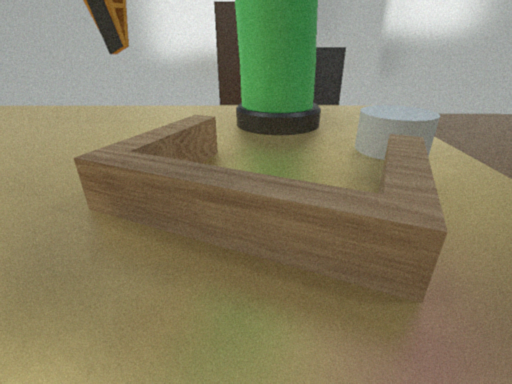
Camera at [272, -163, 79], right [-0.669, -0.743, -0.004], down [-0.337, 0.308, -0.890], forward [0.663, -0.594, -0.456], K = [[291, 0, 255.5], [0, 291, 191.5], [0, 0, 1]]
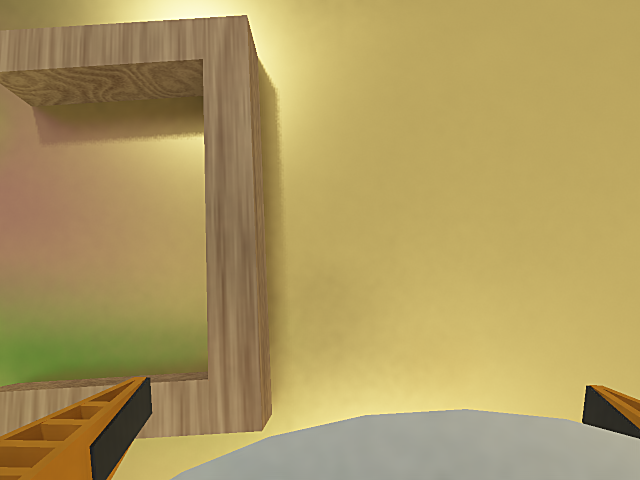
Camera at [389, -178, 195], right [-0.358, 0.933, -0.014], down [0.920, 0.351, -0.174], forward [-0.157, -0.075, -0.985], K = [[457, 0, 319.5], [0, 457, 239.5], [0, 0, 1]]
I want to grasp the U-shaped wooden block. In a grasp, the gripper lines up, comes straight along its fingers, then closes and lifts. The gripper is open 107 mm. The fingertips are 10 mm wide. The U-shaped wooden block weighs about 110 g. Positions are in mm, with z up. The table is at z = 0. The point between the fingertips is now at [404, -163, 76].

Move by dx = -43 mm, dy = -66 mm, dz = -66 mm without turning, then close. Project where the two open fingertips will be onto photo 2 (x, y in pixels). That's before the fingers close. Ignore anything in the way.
[110, 210] and [367, 213]

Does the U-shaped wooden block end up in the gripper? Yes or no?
Yes

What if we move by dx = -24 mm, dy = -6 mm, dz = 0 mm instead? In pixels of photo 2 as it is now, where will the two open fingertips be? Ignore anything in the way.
[168, 294] and [585, 301]

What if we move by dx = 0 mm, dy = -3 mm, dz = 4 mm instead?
[136, 393] and [581, 402]

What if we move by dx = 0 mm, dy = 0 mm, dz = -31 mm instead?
[189, 380] and [530, 386]

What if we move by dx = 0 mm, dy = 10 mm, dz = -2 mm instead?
[189, 409] and [618, 417]

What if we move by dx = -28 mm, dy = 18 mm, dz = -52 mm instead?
[281, 318] and [574, 322]
